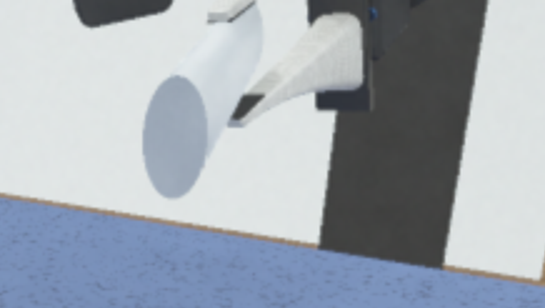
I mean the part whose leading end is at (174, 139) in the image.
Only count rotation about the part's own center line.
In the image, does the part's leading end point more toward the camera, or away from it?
Toward
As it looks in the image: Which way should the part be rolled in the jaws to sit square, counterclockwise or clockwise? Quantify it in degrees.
Counterclockwise, 10.3°
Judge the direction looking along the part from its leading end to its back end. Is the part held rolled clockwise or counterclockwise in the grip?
Clockwise
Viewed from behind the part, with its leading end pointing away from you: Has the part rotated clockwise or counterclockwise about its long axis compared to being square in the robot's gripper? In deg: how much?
Counterclockwise, 10.3°
